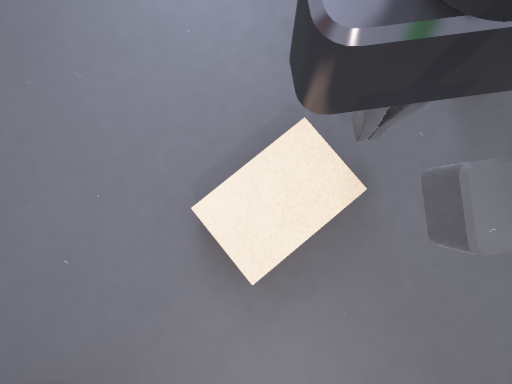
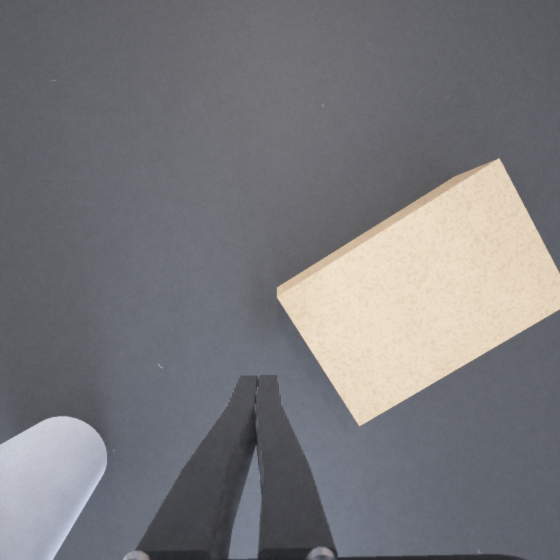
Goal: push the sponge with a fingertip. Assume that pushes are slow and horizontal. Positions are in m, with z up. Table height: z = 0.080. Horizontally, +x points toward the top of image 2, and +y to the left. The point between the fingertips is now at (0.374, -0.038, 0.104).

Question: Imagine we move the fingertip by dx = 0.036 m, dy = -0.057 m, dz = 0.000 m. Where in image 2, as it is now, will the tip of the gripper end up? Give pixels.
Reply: (385, 318)

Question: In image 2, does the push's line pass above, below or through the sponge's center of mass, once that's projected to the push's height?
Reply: Through it

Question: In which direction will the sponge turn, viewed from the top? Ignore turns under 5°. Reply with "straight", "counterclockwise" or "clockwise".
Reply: straight
